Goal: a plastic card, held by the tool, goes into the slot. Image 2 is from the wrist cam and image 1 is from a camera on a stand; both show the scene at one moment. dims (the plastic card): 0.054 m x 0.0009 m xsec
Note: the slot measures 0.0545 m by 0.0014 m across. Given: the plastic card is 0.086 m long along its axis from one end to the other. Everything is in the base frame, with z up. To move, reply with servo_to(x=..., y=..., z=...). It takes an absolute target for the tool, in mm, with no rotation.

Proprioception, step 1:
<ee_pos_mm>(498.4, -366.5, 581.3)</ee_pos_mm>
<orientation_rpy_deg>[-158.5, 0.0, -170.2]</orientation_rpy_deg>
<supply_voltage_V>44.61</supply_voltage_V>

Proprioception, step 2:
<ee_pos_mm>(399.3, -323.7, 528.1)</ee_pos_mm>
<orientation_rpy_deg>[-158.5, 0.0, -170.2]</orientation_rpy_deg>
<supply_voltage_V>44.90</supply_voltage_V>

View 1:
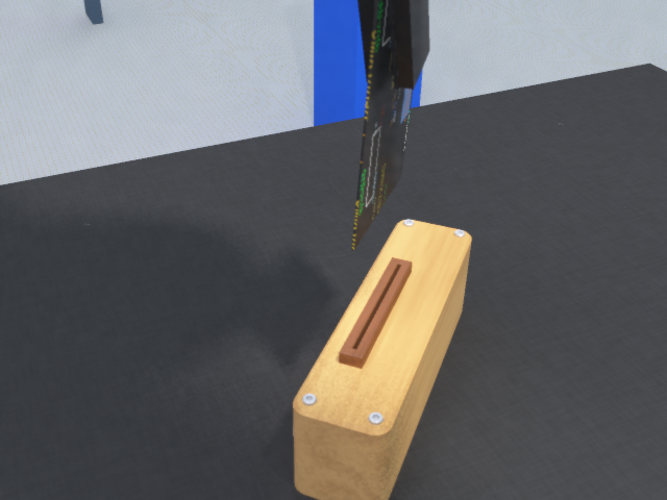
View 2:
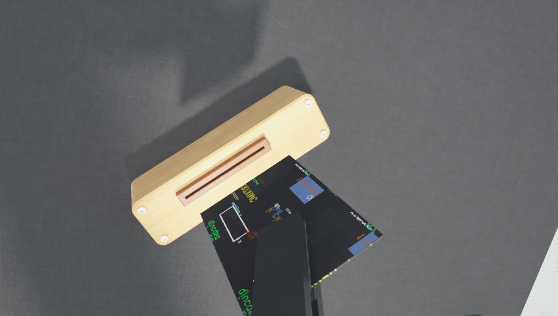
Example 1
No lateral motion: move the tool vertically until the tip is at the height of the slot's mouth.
servo_to(x=399.3, y=-323.7, z=491.6)

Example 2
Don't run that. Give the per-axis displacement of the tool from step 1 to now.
(-99.1, 42.8, -53.2)

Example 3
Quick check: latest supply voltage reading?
44.90 V

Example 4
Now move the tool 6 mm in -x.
servo_to(x=393.3, y=-323.7, z=528.1)
